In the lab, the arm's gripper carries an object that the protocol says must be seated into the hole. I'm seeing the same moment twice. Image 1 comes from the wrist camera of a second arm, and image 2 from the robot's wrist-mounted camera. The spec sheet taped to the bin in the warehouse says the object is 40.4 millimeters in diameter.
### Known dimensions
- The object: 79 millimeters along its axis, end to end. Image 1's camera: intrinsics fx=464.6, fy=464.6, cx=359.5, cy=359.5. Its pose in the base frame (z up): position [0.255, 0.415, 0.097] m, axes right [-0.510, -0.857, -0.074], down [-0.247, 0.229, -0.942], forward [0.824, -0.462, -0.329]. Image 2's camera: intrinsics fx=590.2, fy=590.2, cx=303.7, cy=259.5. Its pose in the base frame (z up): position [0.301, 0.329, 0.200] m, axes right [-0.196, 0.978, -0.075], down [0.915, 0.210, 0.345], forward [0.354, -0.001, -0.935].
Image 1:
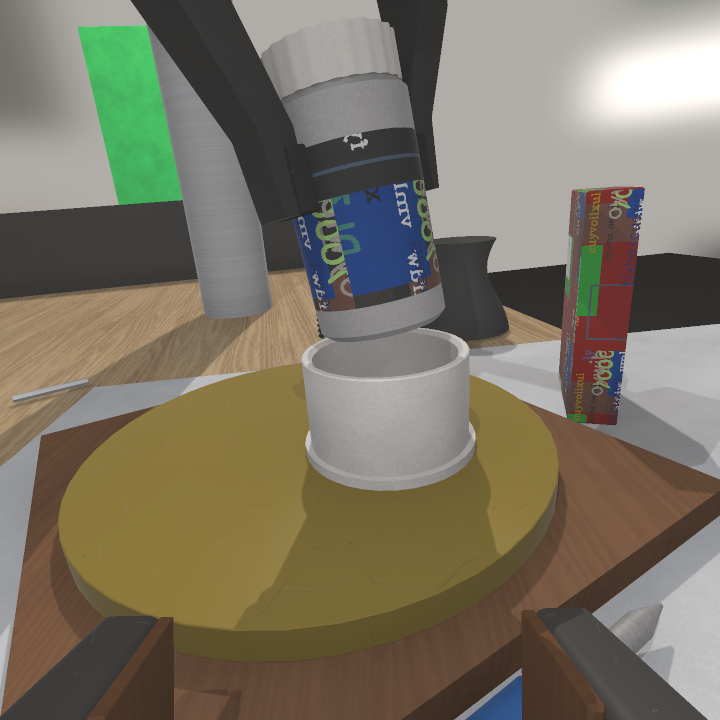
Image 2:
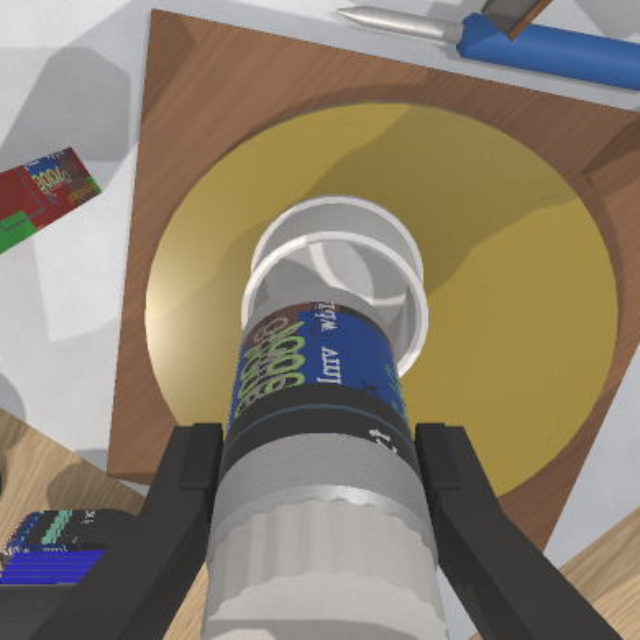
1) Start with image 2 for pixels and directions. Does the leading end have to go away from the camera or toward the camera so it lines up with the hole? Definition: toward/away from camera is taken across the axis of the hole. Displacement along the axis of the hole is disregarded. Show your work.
Image 2: leading end at x=315, y=345, hole at x=333, y=321
Image 1: leading end at x=383, y=323, hole at x=384, y=348
Let g be the gap along the axis, d the offset away from image 2's camera, and s the offset to the right in image 2
s ≈ -4.3 mm
In image 2 it looks 7.0 mm out along the axis: 0.44 g + 0.9 d + 0.03 s = 7.0
In image 1 it looks 8.1 mm out along the axis: 0.95 g + 0.24 d - 0.2 s = 8.1
Solving: g = 6.4 mm, d = 4.8 mm
Final answer: Toward

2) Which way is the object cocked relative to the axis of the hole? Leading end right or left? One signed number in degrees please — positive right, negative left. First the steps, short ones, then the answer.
Leading end at x=315, y=345
50 mm back along its center line: x=320, y=497
If it were straight, that would be at x=300, y=471
The difference has a component of 21.5 px right
At about 5.16 px/mm, that's 21.5 / 5.16 = 4.2 mm
Its back end leans asin(4.2 / 50) = 5° that way, so its leading end points left
Final answer: -5

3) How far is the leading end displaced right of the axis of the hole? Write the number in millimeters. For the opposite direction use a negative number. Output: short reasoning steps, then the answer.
Leading end at x=315, y=345, hole at x=333, y=321
Gap along the axis ≈ 6.4 mm
Pushed straight in, it lands at x=316, y=334
Its miss has a component of 15.4 px left
Scale that way ≈ 3.58 px/mm
Offset = 15.4 / 3.58 = 4.3 mm
Final answer: -4.3

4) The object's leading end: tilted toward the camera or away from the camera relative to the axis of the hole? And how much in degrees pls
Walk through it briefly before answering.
If it were straight, the object would be seen about 29° from end-on
It's seen about 36° from end-on
Its back end leans 36 - 29 = 7° away from the camera, so its leading end points toward the camera
Final answer: Toward, 7°

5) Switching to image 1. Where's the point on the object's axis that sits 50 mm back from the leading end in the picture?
x=349, y=160

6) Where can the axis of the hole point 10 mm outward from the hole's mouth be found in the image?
x=382, y=318

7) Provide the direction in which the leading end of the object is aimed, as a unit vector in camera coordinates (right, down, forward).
[0.22, 0.94, 0.28]

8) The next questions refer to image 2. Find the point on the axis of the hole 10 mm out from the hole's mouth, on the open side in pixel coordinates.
x=332, y=338

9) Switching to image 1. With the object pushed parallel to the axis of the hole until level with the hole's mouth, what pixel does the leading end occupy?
x=384, y=342

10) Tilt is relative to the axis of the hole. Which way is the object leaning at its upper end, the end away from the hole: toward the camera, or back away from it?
Back away from it

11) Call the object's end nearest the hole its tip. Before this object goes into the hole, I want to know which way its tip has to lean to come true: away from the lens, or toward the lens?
Away from the lens
